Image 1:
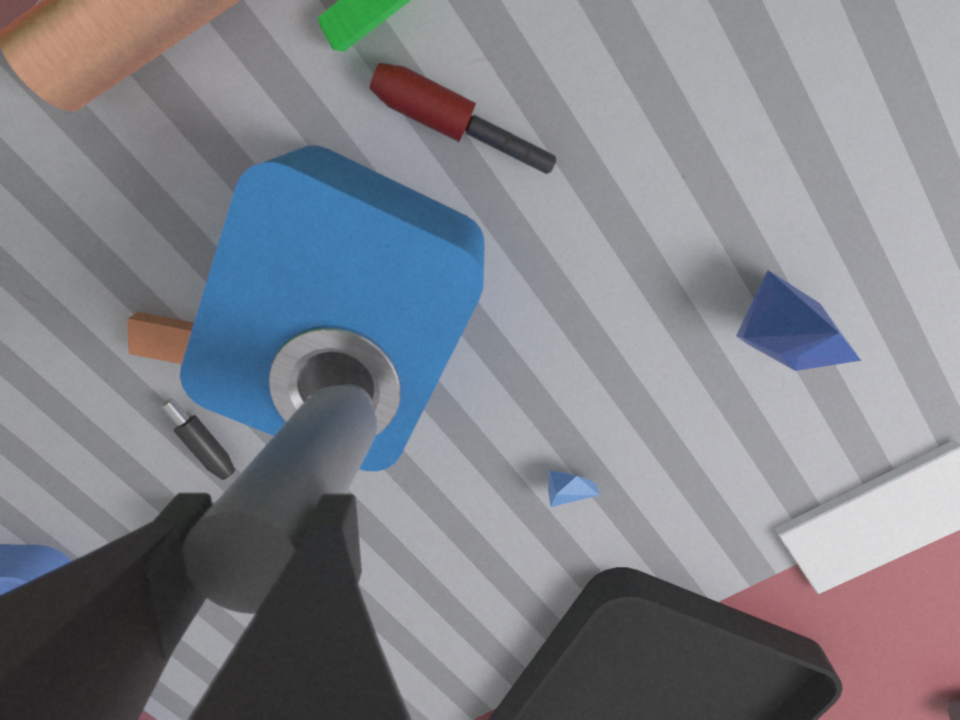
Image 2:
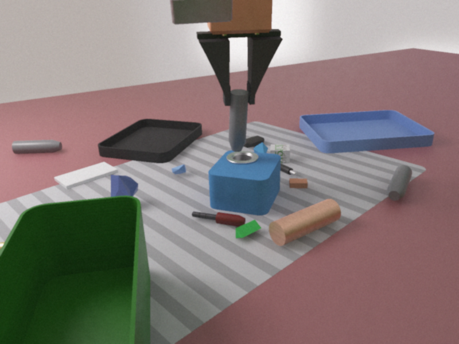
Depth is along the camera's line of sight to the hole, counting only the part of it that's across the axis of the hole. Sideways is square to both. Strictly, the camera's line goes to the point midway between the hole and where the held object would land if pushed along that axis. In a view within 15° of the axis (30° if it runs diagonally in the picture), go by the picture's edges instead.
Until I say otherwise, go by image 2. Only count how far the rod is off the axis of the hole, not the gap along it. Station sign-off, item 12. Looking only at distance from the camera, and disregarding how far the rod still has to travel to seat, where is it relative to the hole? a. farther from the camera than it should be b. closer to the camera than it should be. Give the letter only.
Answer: b

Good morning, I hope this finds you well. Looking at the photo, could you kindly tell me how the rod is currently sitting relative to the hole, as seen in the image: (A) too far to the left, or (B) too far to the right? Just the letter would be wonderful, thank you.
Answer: A

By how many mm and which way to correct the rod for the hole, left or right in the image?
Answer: 6.9 mm right

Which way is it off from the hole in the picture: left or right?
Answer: Left

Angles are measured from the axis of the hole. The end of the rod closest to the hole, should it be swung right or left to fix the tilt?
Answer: It should be swung right.

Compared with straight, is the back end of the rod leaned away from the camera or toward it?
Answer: Toward the camera

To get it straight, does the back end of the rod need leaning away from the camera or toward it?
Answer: Away from the camera
